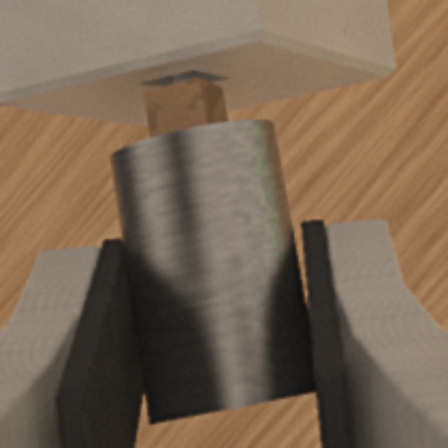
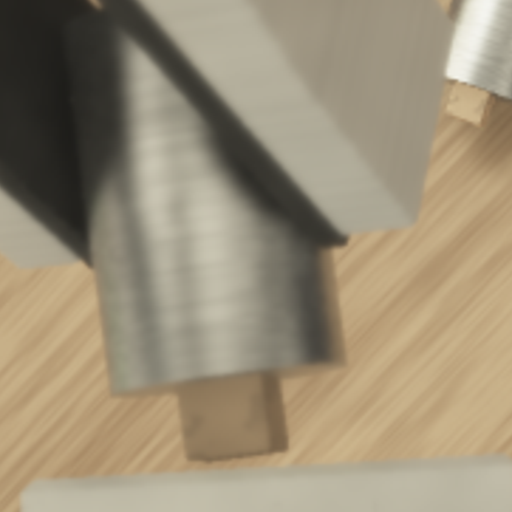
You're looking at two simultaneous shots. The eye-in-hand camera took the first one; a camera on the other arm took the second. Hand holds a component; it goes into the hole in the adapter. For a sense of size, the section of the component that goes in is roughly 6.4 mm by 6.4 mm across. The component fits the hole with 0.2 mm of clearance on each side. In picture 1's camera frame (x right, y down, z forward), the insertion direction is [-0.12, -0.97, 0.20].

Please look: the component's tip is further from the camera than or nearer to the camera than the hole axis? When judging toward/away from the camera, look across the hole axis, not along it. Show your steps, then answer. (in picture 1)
Picture 1: leading end at [183, 88], hole at [183, 80]
Picture 2: leading end at [239, 456], hole at [253, 472]
Let g be the gap along the axis, d the offset away from picture 1's camera, and s the offset to the right in picture 1
s ≈ -0.1 mm
In picture 1 it looks 0.8 mm out along the axis: 0.98 g + 0.2 d = 0.8
In picture 2 it looks -1.0 mm across the axis (right is positive): 0.6 d - 0.8 s = -1.0
Solving: g = 1.2 mm, d = -1.8 mm
=> Nearer

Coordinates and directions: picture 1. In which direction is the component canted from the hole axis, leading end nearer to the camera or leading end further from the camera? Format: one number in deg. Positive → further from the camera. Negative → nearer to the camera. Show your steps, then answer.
If it were straight, the component would be seen about 79° from end-on
It's seen about 76° from end-on
Its back end leans 79 - 76 = 3° nearer to the camera, so its leading end points further from the camera
=> +3

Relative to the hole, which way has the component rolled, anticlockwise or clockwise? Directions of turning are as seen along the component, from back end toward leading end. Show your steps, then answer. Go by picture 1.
Across its leading end, its midline runs from [155, 95] to [210, 81]
Matched to the hole, that would run from [158, 96] to [208, 80]
So it's rolled about 10° clockwise
=> Clockwise

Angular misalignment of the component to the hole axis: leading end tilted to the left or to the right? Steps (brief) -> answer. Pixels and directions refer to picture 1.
Leading end at [183, 88]
30 mm back along its center line: [230, 376]
If it were straight, that would be at [213, 379]
The difference has a component of 17.4 px to the right
At about 10.03 px/mm, that's 17.4 / 10.03 = 1.7 mm
Its back end leans asin(1.7 / 30) = 3° that way, so its leading end points to the left
=> Left

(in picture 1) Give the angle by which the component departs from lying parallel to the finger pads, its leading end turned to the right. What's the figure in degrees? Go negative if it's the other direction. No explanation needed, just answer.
-5

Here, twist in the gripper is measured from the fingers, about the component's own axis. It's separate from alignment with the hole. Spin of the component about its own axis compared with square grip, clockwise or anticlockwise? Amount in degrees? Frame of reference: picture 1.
19 deg anticlockwise
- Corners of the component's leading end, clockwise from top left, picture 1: [142, 91], [198, 76], [222, 86], [168, 100]
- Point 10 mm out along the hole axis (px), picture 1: [192, 173]
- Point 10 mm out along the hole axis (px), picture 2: [246, 340]
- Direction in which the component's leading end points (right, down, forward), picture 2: [0.13, 0.99, -0.01]
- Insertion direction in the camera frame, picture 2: [0.06, 1.00, -0.02]
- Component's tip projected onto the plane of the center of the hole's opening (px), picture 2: [239, 472]
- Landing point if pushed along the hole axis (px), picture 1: [182, 77]
